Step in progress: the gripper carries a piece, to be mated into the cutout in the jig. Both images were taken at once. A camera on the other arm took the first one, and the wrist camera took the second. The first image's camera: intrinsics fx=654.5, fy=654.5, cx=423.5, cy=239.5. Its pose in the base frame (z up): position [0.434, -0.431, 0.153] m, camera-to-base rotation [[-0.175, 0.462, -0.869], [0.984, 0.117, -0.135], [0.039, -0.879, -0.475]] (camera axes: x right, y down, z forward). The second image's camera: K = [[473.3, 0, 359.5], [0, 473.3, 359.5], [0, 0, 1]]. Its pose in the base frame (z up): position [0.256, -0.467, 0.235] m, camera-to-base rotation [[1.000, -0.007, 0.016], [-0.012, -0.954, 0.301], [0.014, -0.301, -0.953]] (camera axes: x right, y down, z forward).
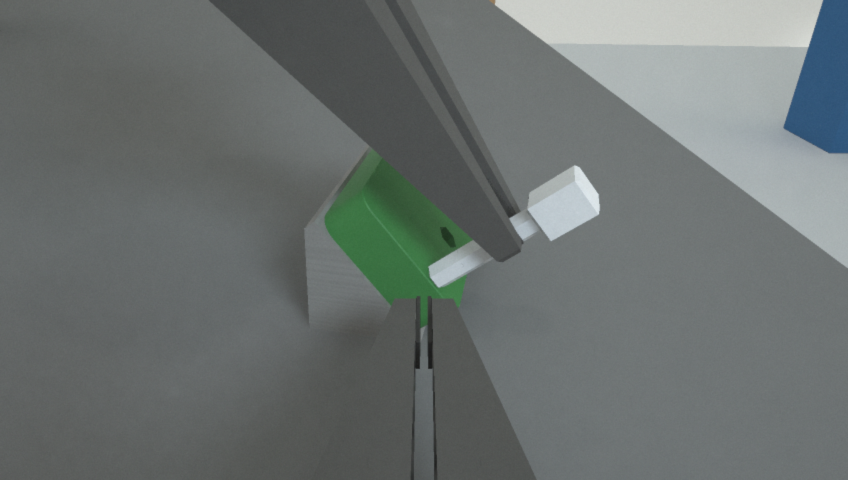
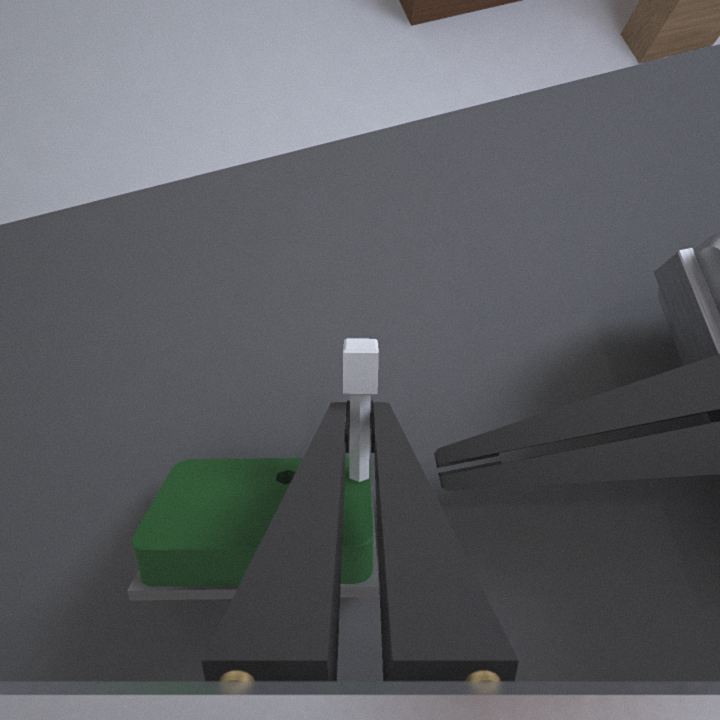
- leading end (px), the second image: (359, 476)

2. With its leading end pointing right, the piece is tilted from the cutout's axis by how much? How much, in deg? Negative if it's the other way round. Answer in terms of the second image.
-1

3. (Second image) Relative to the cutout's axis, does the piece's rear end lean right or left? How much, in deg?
right, 1°
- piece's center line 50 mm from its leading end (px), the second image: (360, 359)

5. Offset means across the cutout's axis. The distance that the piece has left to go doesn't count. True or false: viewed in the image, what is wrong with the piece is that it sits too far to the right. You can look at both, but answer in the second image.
True
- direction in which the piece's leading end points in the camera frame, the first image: [-0.77, 0.48, 0.42]

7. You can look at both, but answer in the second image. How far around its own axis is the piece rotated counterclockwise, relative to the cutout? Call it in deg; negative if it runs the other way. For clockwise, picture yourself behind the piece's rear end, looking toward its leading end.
-1
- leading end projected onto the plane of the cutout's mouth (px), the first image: (434, 277)
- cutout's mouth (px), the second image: (286, 477)
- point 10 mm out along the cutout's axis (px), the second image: (285, 455)
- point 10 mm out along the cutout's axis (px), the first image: (470, 223)
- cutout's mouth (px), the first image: (448, 237)
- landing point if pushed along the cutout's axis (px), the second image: (359, 476)
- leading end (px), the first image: (435, 277)
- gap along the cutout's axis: 0.2 mm
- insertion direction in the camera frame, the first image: [-0.77, 0.48, 0.41]

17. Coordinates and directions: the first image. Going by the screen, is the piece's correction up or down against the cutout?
The correction is up on the screen.

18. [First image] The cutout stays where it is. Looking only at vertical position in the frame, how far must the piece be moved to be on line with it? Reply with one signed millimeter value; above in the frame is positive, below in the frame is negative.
+9.4 mm
